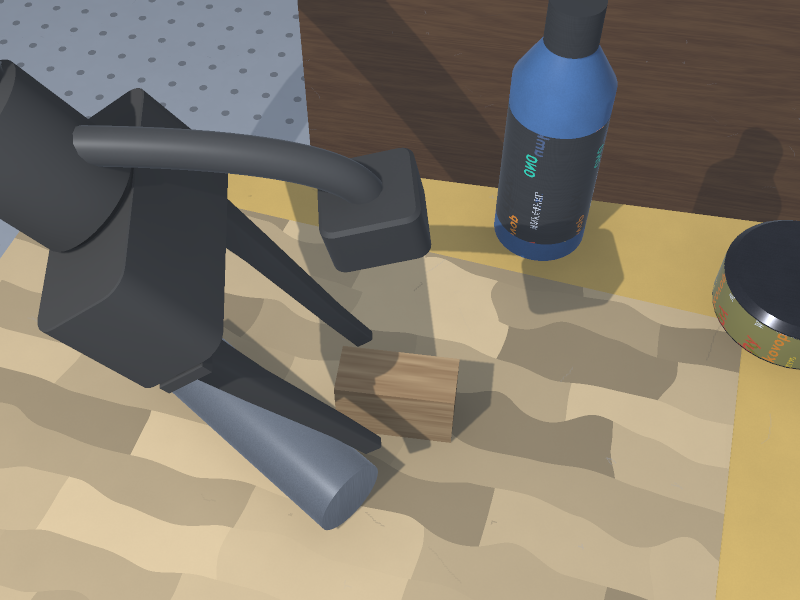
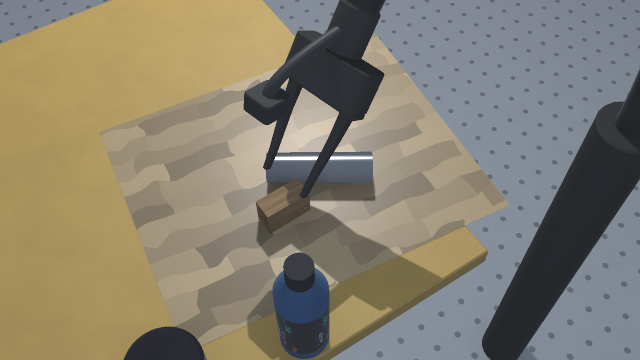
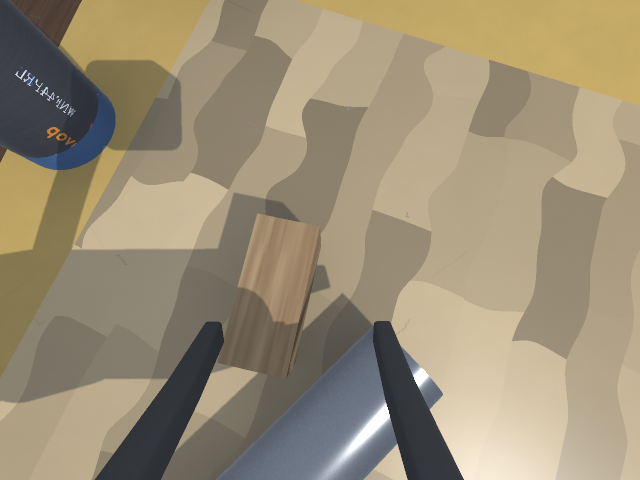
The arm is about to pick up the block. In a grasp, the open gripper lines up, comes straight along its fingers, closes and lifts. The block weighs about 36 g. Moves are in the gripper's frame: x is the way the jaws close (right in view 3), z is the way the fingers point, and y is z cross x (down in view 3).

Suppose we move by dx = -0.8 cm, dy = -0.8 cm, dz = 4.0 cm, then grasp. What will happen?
It's held firmly, and lifts cleanly.
